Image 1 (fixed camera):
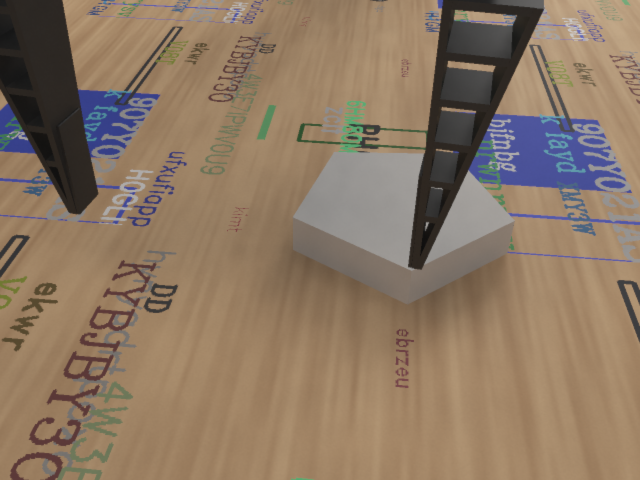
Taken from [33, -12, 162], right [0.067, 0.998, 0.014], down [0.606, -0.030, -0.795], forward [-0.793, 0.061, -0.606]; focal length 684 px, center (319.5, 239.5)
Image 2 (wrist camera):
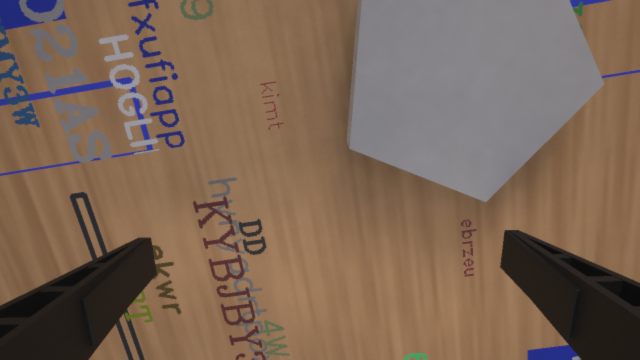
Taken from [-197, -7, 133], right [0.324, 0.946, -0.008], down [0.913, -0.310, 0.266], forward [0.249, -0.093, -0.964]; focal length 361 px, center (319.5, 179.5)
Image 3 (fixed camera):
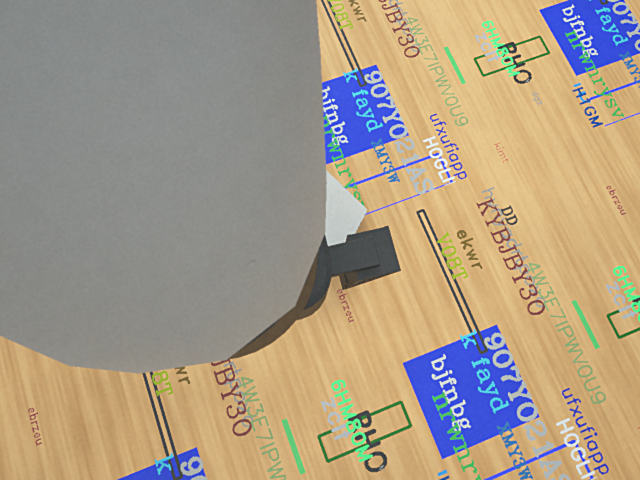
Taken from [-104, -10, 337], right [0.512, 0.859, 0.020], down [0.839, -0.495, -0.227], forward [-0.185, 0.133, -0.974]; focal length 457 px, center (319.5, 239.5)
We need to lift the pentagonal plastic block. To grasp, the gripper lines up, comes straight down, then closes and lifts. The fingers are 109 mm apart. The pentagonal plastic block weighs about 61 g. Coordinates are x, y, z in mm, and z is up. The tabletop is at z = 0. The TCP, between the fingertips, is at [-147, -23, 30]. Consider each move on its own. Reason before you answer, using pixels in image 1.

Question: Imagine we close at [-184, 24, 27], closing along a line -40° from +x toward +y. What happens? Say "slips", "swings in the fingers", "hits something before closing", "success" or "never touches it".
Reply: Open fingertips: [280, 243] and [441, 118]
Their height above the table: 27 mm
Way in: clear.
Between the pads: nothing. They close 12 mm short of it.
Answer: never touches it

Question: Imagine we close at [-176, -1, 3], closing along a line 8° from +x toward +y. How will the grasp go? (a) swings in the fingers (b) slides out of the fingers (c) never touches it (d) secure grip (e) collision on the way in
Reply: Open fingertips: [284, 165] and [339, 338]
Their height above the table: 3 mm
Way in: clear.
The fingers overlap it by 12 mm from their tips.
They meet a corner or a slope.
That's too steep for friction to hold.
Answer: b

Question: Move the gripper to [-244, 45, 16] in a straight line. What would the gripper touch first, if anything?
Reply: Path of the gripper's tip: [243, 228] to [400, 123]
Height above the table: 30 mm to 16 mm
Nothing is in the way.
Answer: Nothing

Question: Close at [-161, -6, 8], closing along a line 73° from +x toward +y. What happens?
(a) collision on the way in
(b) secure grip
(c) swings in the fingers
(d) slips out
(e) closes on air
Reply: Open fingertips: [154, 231] and [446, 279]
Their height above the table: 8 mm
Way in: a finger hits the pentagonal plastic block at [451, 251].
Answer: a

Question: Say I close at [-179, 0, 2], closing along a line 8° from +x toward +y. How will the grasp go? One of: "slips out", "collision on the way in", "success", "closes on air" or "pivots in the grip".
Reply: Open fingertips: [284, 163] and [339, 334]
Their height above the table: 2 mm
Way in: clear.
The fingers overlap it by 13 mm from their tips.
They meet a corner or a slope.
That's too steep for friction to hold.
Answer: slips out

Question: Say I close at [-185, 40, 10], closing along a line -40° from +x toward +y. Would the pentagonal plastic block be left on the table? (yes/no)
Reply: Open fingertips: [327, 279] and [470, 151]
Their height above the table: 10 mm
Way in: clear.
The fingers overlap it by 5 mm from their tips.
Width at the pads: 77 mm
Once gripped, the pads press on it head-on.
Weight: about 61 g
Center of mass: [399, 215], 3 mm horizontally from the middle of where it's gripped
The pads can hold that.
Answer: no
